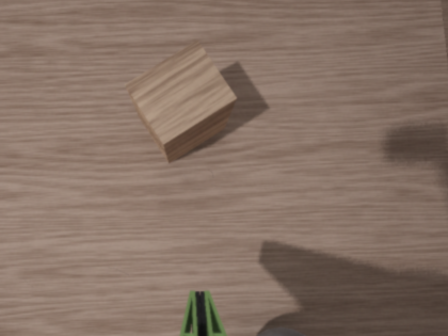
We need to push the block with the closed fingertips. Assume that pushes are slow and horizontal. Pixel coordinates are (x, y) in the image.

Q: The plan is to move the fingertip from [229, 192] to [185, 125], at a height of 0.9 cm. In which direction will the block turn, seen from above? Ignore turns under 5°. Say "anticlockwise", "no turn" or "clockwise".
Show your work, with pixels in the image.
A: In the image, it goes mostly up.
The center of mass is at [181, 109]. Projected to the push's height, it's at [181, 119].
The push's line passes through the center of mass.
Pushing up, through the center of mass, slides it with almost no turn.
Answer: no turn
